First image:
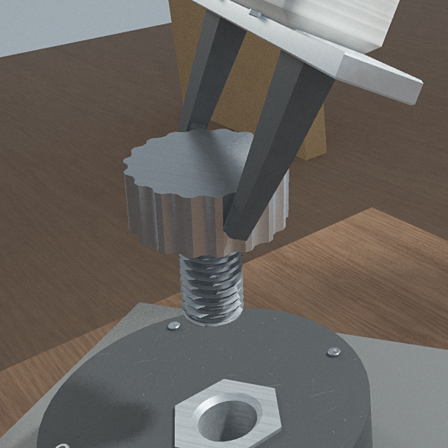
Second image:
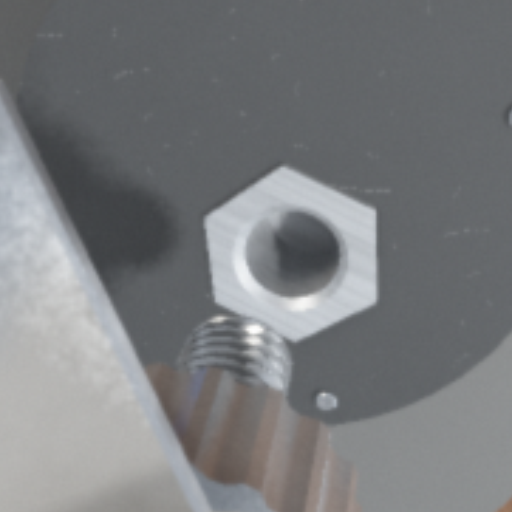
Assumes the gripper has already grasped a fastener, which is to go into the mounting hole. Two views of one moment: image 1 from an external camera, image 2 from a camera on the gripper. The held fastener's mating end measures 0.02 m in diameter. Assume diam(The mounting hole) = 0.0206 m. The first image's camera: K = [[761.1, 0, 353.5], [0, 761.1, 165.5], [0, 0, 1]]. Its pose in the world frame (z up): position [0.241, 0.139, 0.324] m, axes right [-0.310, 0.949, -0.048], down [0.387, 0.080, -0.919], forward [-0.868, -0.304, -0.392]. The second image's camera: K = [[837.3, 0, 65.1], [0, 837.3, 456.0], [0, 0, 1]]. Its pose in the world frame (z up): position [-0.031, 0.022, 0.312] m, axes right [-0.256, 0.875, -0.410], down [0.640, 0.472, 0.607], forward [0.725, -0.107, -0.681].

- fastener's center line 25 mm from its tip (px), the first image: (210, 244)
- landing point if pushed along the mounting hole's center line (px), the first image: (227, 413)

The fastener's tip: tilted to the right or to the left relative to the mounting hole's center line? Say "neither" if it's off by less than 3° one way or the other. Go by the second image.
left
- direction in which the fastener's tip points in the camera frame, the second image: [0.32, -0.66, 0.68]
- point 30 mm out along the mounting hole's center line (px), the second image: (253, 330)

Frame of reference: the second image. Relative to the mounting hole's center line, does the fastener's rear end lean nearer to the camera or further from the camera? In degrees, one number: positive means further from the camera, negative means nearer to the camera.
1
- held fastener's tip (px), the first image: (213, 310)
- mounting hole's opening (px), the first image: (227, 416)
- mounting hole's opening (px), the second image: (289, 259)
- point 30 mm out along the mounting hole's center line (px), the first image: (216, 344)
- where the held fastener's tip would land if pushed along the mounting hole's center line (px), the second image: (290, 254)

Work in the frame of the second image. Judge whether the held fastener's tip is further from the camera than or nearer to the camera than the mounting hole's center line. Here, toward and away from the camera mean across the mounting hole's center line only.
nearer

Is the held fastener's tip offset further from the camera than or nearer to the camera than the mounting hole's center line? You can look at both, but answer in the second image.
nearer
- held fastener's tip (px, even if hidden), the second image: (236, 358)

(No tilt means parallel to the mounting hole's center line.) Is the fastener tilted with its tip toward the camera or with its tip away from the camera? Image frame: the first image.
It's tilted 4° with its tip away from the camera.

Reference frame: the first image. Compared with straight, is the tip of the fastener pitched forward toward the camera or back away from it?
The tip is pitched back away from the camera.
